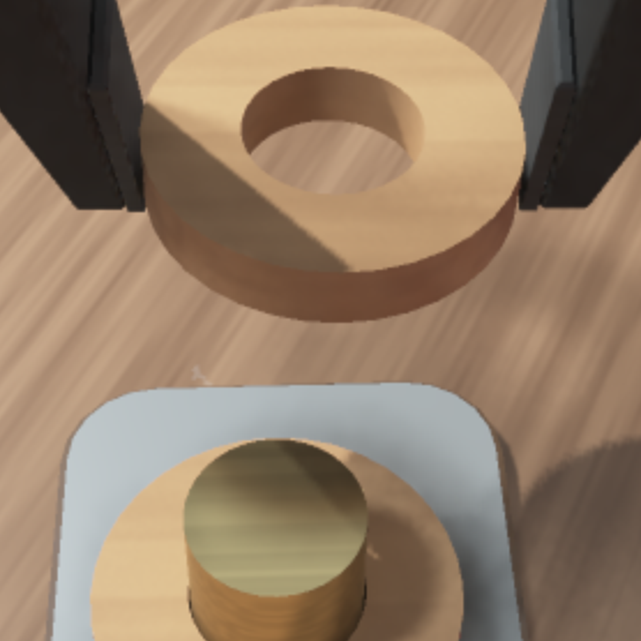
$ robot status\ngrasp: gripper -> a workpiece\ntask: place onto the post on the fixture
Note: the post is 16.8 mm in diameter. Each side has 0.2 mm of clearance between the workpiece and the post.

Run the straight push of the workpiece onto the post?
Not yet. Move the workpiece 5.1 mm left and 28.9 mm toward the camera. Then guide it straight on.
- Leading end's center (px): (330, 181)
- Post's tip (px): (275, 514)
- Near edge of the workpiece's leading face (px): (332, 324)
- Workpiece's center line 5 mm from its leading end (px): (332, 144)
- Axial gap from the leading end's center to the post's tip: 13.7 mm
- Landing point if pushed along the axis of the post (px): (329, 275)
